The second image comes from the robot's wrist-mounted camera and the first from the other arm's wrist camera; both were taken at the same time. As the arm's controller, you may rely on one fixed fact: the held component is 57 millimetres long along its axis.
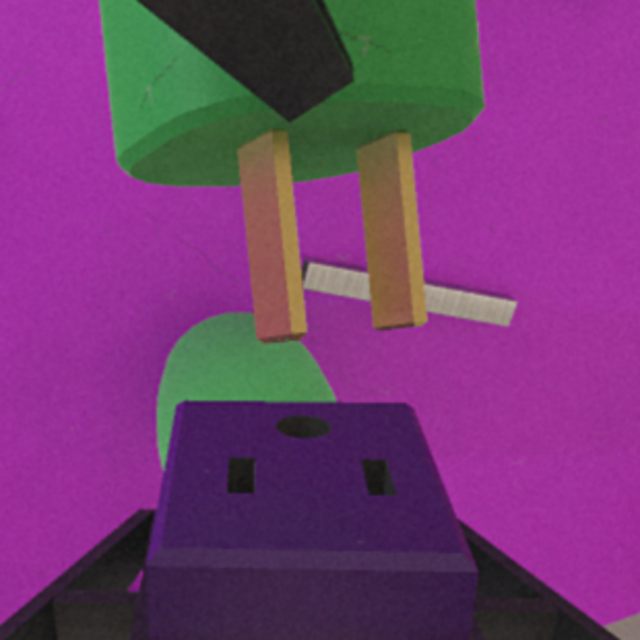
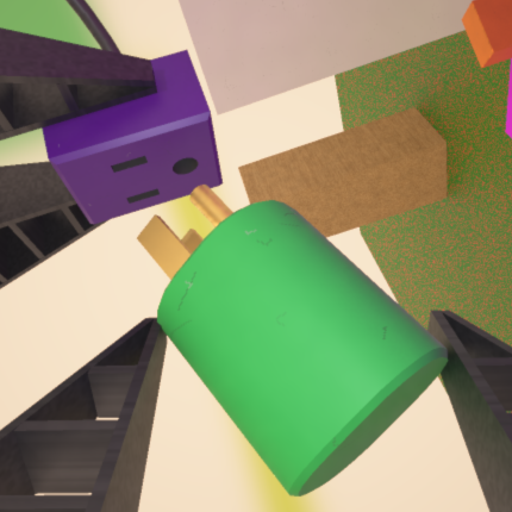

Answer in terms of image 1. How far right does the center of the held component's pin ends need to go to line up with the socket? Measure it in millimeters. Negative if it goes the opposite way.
0
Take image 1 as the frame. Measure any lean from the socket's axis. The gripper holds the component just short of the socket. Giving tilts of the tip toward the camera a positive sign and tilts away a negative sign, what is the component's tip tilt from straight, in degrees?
+20°
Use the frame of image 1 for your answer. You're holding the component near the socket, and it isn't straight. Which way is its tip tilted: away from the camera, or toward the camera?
toward
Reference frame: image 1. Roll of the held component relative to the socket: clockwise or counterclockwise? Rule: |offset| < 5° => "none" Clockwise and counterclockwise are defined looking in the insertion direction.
counterclockwise
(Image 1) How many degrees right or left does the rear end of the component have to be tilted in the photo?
8° right.
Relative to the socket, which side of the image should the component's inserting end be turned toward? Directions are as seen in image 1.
Left
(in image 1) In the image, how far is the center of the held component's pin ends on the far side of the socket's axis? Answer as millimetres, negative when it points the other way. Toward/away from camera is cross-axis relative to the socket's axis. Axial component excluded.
2
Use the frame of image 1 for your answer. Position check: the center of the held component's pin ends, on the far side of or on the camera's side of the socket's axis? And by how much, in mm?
2 mm to the far side
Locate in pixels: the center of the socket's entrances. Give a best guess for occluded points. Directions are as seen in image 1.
(306, 451)
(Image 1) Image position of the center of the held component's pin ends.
(312, 338)
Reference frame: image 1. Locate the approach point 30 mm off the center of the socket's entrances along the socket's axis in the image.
(320, 135)
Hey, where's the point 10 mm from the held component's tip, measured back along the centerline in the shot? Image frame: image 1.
(302, 232)
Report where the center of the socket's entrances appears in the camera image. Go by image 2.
(159, 174)
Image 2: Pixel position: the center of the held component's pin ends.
(180, 214)
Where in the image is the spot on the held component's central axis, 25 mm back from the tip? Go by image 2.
(254, 294)
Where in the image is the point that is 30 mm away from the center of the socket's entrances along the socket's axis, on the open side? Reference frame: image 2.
(196, 296)
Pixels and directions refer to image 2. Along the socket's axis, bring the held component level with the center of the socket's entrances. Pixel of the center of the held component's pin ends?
(167, 172)
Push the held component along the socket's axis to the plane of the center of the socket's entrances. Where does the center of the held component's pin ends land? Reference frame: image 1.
(308, 443)
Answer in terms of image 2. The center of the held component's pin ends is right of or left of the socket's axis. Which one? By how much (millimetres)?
2 mm right
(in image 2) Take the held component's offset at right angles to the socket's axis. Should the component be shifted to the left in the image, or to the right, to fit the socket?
It should be shifted to the left.
